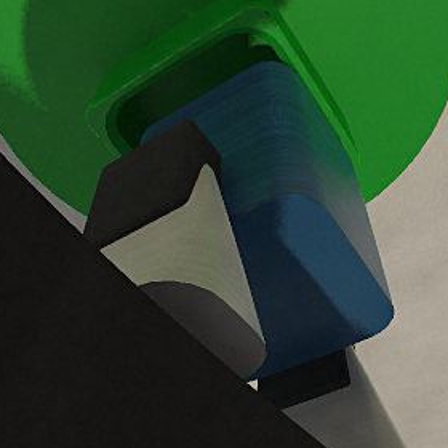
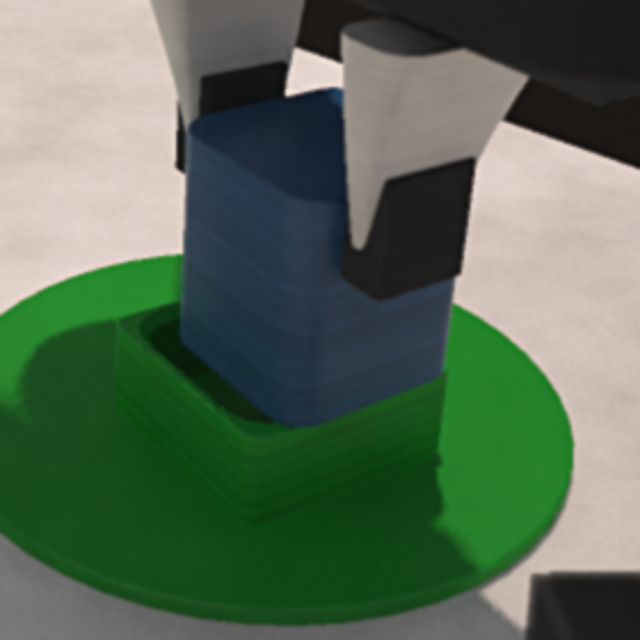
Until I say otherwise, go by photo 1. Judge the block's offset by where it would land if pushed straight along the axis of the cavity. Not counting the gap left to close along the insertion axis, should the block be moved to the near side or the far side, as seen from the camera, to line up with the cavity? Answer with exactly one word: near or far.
near
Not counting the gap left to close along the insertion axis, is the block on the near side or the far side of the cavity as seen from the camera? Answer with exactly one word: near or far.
far
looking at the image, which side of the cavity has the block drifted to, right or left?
right
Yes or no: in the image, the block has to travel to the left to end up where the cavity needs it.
Yes
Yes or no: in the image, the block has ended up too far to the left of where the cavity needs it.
No
